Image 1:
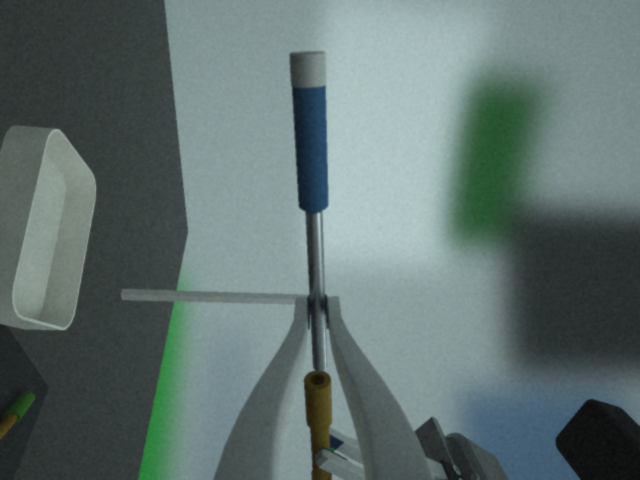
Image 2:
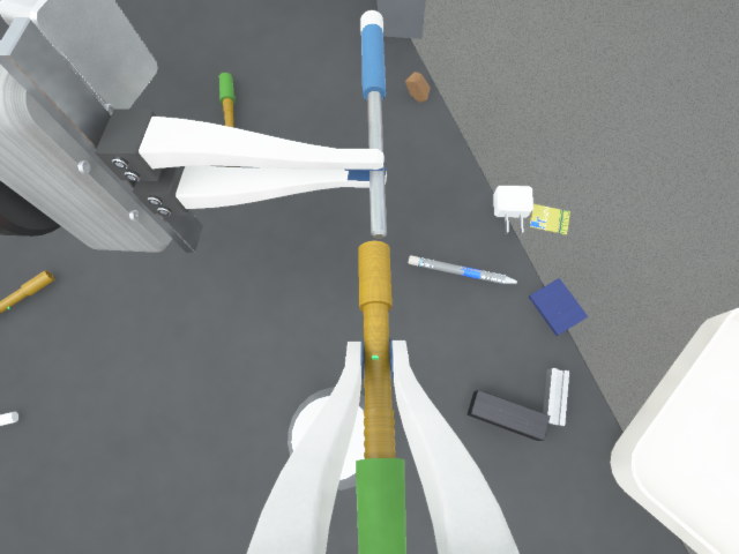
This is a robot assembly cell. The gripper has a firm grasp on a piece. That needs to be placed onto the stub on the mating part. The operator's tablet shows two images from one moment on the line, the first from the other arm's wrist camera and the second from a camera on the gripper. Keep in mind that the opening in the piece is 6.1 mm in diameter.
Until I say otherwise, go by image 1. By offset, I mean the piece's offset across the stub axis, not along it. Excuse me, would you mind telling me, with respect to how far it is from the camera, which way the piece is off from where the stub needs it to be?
Too near the camera

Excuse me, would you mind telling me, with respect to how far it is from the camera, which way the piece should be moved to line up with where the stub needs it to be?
Farther from the camera

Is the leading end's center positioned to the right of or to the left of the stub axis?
Left
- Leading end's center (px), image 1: (317, 379)
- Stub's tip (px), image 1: (320, 368)
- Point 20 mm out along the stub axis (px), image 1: (321, 404)
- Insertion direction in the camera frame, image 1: [-0.03, -0.90, -0.44]
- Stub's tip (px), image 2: (379, 236)
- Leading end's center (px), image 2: (374, 248)
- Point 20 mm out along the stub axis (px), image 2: (380, 287)
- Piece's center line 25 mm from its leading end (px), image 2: (375, 313)
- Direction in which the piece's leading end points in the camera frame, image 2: [-0.02, -0.90, 0.44]
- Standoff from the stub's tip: 3.9 mm
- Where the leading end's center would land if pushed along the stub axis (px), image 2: (373, 238)
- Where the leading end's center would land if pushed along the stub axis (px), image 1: (317, 372)

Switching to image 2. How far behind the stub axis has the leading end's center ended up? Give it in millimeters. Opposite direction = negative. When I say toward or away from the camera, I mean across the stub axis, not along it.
1.5

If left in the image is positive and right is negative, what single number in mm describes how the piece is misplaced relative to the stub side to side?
+1.9 mm

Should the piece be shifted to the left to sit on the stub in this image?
No
